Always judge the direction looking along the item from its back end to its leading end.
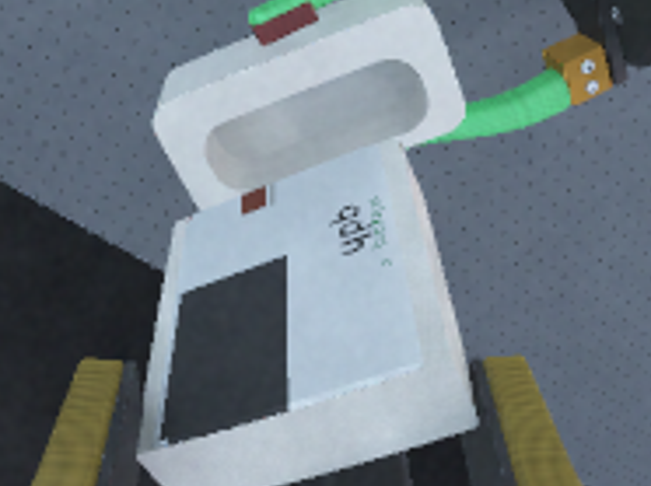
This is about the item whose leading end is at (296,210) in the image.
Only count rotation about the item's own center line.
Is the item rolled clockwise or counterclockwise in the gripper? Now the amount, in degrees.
24° counterclockwise
